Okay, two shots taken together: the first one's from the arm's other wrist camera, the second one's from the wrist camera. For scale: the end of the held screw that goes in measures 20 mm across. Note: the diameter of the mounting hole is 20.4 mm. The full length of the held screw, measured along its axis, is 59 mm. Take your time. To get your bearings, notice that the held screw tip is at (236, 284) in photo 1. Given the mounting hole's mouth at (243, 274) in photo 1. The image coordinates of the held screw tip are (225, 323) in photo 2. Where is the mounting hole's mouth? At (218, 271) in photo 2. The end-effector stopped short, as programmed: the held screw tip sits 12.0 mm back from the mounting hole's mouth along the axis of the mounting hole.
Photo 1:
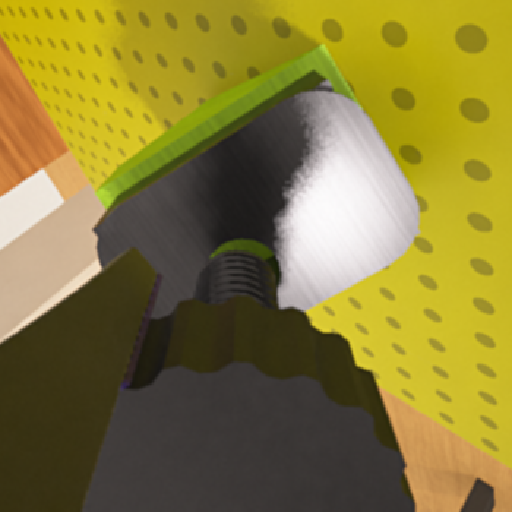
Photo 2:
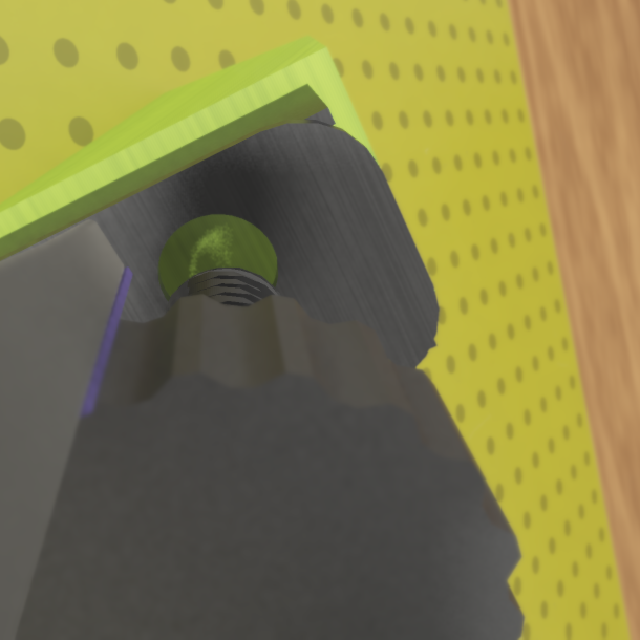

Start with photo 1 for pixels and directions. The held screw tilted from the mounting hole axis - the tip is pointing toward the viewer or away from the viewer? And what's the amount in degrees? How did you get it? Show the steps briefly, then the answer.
If it were straight, the held screw would be seen about 30° from end-on
It's seen about 30° from end-on
Its tail end leans 30 - 30 = 0°
Final answer: 0°
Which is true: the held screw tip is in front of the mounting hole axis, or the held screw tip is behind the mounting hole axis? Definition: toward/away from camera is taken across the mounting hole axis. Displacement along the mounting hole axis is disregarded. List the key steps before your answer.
Photo 1: tip at (236, 284), mounting hole at (243, 274)
Photo 2: tip at (225, 323), mounting hole at (218, 271)
Let g be the gap along the axis, d the offset away from photo 1's camera, and s the offset to the right in photo 1
s ≈ -1.6 mm
In photo 1 it looks 2.5 mm out along the axis: 0.48 g + 0.88 d + 0.01 s = 2.5
In photo 2 it looks 8.1 mm out along the axis: 0.37 g - 0.92 d - 0.15 s = 8.1
Solving: g = 12.0 mm, d = -3.7 mm
Final answer: In front
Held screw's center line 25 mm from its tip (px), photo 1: (234, 350)
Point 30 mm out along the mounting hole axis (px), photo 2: (220, 355)
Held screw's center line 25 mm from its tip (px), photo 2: (228, 408)
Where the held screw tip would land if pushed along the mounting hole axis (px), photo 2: (224, 293)
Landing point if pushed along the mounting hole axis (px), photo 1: (237, 261)
